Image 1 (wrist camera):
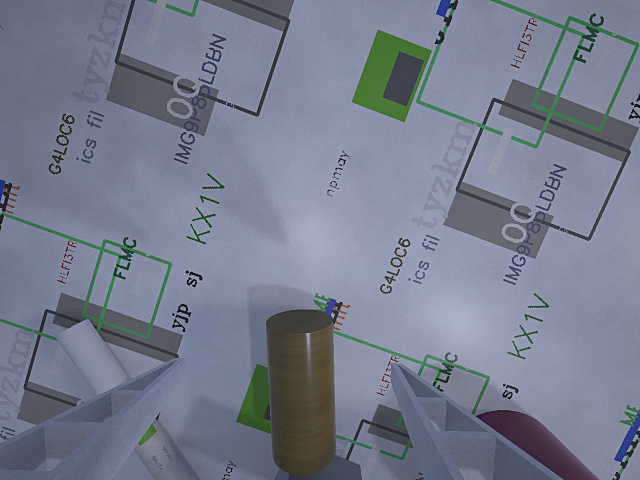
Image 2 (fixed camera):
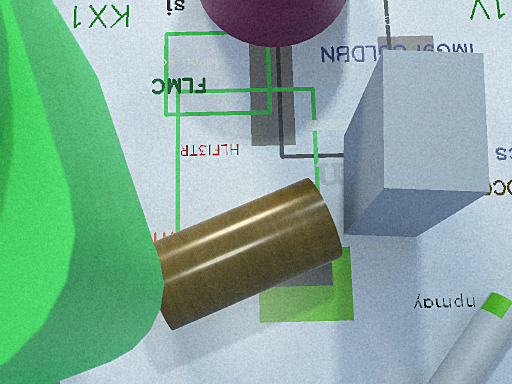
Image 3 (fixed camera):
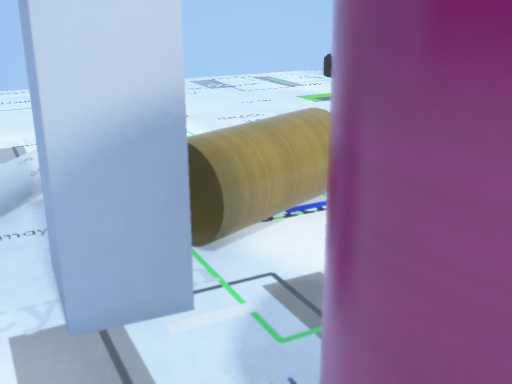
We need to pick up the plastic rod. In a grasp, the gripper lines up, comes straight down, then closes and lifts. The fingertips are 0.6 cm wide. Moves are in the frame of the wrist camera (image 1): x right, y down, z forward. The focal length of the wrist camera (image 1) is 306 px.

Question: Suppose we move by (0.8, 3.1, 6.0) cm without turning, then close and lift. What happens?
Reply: It's held firmly, and lifts cleanly.
